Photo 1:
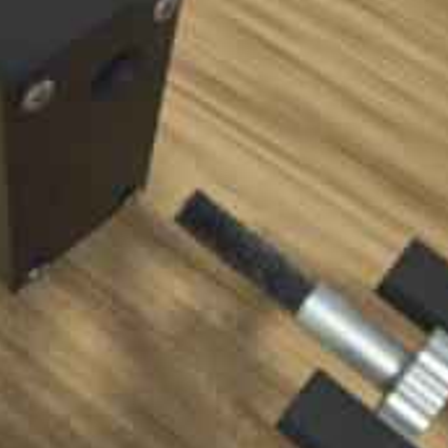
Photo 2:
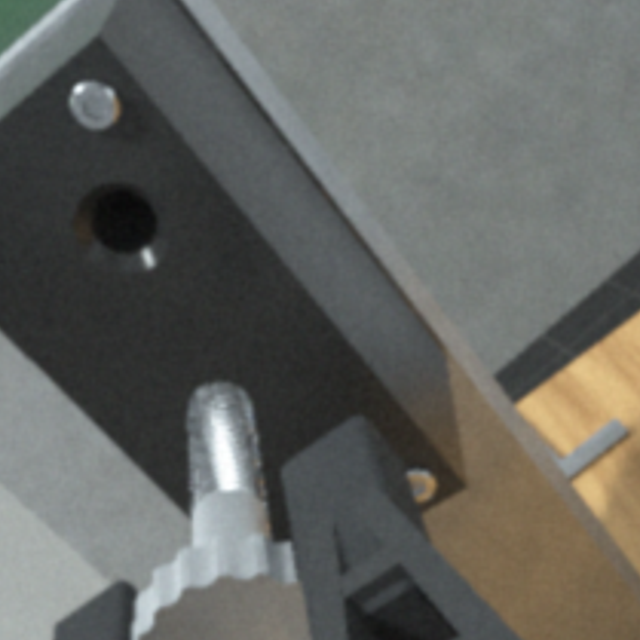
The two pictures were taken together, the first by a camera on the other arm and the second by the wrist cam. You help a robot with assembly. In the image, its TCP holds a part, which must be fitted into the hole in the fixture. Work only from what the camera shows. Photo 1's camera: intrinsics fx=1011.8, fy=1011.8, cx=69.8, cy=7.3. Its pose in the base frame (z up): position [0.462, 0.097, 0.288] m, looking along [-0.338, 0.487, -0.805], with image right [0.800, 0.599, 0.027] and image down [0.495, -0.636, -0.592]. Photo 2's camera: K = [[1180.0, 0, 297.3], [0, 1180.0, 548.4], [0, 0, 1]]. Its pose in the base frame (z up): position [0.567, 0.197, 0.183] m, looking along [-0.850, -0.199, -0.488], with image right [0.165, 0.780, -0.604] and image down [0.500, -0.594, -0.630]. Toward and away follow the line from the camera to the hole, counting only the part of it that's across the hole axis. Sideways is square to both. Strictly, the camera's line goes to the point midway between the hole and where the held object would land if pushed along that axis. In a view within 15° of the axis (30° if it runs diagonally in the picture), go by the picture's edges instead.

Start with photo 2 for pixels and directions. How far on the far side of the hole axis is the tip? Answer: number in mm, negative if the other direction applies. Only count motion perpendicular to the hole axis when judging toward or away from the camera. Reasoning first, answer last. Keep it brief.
Photo 2: tip at (219, 410), hole at (122, 228)
Photo 1: tip at (185, 204), hole at (115, 75)
Let g be the gap along the axis, d the offset away from photo 2's camera, and s the offset to the right in photo 2
s ≈ 16.2 mm
In photo 2 it looks 16.1 mm out along the axis: 0.42 g + 0.9 d - 0.11 s = 16.1
In photo 1 it looks 23.9 mm out along the axis: 0.93 g + 0.08 d + 0.36 s = 23.9
Solving: g = 18.5 mm, d = 11.3 mm
Answer: +11.3
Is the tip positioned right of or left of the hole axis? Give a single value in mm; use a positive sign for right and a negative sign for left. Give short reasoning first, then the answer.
Tip at (219, 410), hole at (122, 228)
Gap along the axis ≈ 18.5 mm
Pushed straight in, it lands at (228, 336)
Its miss has a component of 126.6 px right
Scale that way ≈ 7.84 px/mm
Offset = 126.6 / 7.84 = 16.1 mm
Answer: +16.1
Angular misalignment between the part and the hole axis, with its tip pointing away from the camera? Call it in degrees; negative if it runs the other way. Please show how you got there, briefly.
Tip at (219, 410)
30 mm back along its center line: (232, 547)
If it were straight, that would be at (199, 567)
The difference has a component of 24.9 px towards the camera
At about 7.79 px/mm, that's 24.9 / 7.79 = 3.2 mm
Its rear end leans asin(3.2 / 30) = 6° that way, so its tip points away from the camera
Answer: +6
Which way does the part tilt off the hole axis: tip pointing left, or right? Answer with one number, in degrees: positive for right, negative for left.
-5
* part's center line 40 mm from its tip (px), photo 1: (388, 365)
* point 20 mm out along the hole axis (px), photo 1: (202, 160)
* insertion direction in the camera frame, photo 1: [-0.64, -0.63, 0.44]
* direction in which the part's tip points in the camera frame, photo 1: [-0.74, -0.55, 0.37]
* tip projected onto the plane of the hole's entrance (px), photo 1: (113, 131)
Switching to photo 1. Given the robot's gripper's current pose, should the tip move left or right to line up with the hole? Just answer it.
right
